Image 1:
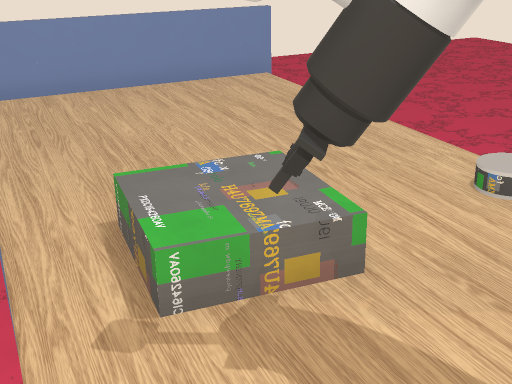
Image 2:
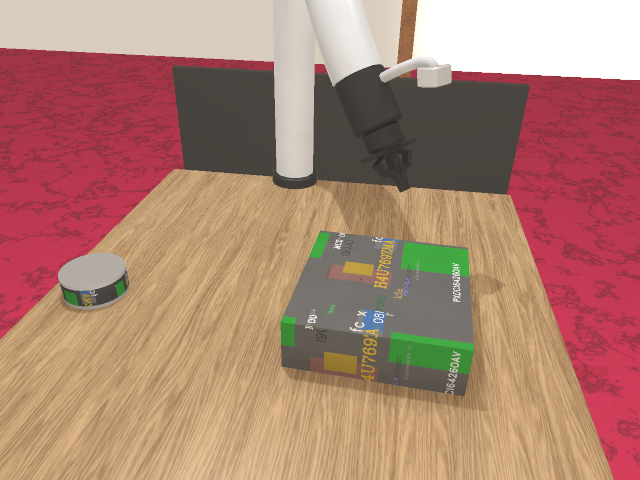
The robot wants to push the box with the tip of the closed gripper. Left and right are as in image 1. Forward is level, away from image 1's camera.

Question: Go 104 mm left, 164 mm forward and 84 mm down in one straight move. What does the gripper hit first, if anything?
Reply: The box
